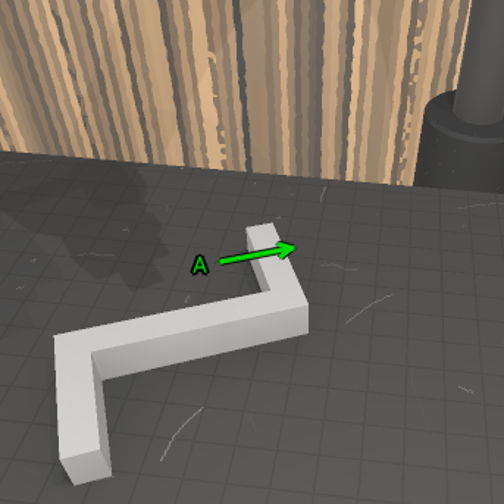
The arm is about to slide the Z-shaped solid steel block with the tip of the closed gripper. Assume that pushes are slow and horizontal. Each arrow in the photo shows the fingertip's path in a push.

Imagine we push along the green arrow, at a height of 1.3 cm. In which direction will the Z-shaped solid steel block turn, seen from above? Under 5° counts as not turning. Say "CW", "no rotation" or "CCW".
CW
